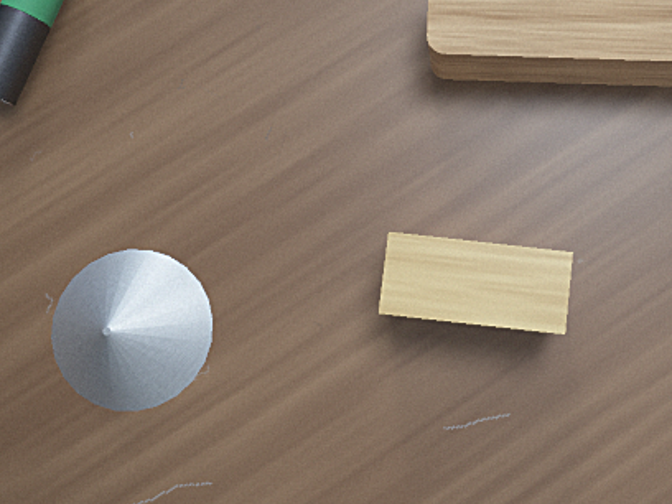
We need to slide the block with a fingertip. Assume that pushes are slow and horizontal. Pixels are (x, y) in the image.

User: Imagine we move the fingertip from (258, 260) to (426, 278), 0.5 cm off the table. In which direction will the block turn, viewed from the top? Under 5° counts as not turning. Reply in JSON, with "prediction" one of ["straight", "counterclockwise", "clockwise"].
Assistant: {"prediction": "straight"}
